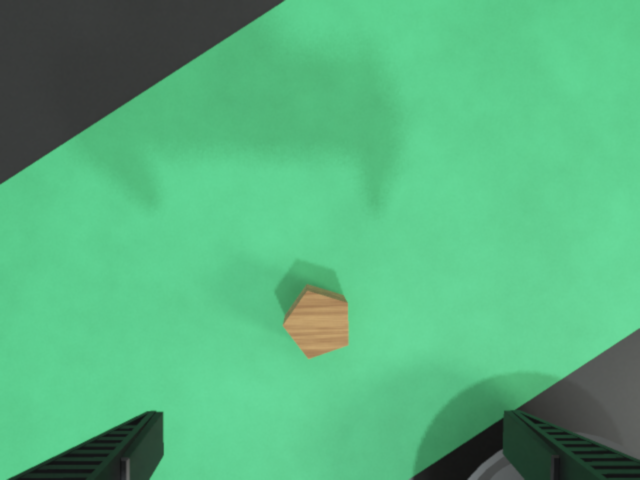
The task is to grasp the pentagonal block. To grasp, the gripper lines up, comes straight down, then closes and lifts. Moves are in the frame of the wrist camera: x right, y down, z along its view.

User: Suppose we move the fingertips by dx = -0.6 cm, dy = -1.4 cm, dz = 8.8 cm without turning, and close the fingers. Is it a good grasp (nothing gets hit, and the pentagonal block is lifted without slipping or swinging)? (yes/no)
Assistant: no

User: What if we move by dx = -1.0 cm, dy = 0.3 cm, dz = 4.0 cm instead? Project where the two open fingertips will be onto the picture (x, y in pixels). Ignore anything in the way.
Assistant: [173, 397] and [436, 396]

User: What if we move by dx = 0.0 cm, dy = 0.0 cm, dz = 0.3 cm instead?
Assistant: [166, 429] and [498, 428]
